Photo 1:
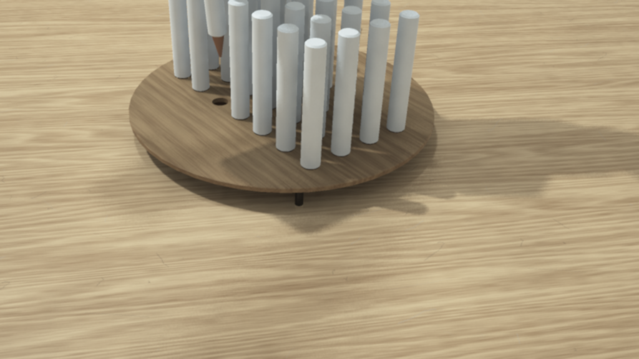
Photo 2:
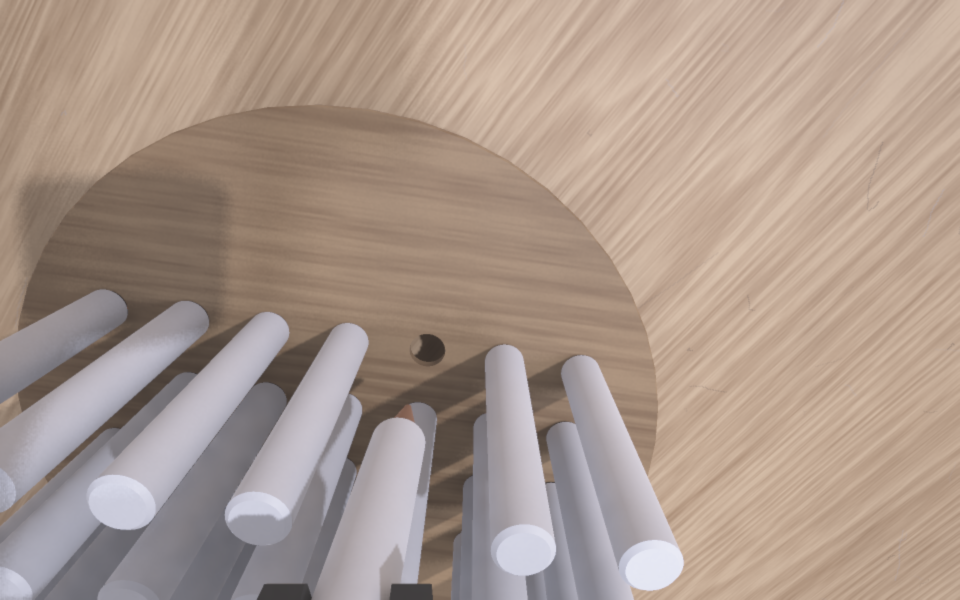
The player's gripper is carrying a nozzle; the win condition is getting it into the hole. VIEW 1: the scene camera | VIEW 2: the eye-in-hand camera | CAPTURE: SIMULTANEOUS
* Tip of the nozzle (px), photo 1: (220, 56)
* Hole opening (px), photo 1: (220, 101)
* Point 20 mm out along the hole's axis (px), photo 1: (219, 74)
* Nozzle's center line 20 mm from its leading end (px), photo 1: (217, 28)
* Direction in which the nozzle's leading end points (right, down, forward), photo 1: [0.02, 0.78, 0.63]
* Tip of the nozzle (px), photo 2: (408, 407)
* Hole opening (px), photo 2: (427, 350)
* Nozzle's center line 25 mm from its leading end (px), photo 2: (393, 460)
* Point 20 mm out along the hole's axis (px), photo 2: (421, 381)
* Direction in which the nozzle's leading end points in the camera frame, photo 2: [0.00, -0.26, 0.97]
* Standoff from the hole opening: 33.6 mm
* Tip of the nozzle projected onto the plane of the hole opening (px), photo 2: (420, 349)
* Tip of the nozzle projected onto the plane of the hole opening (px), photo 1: (222, 102)
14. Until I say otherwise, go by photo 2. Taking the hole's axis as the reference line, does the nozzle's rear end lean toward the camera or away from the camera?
Toward
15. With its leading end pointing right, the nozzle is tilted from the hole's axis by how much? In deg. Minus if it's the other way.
+1
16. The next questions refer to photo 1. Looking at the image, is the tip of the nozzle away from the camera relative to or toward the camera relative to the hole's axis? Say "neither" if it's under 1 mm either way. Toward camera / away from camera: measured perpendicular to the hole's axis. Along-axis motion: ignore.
Toward
